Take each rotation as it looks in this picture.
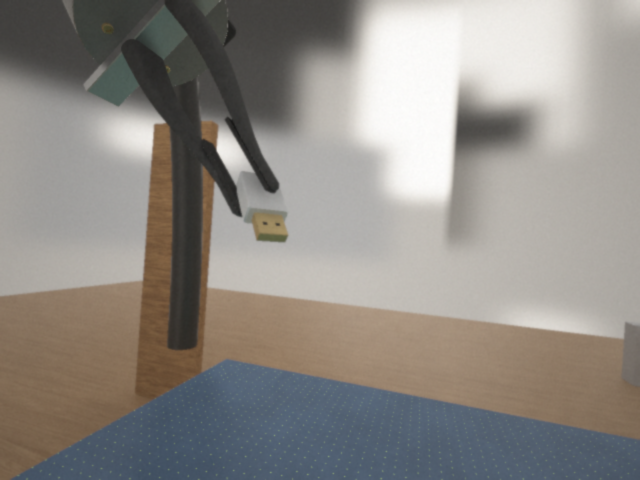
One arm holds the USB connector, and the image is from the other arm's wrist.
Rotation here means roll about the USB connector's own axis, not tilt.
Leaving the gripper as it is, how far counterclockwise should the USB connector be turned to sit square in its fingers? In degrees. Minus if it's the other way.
-32
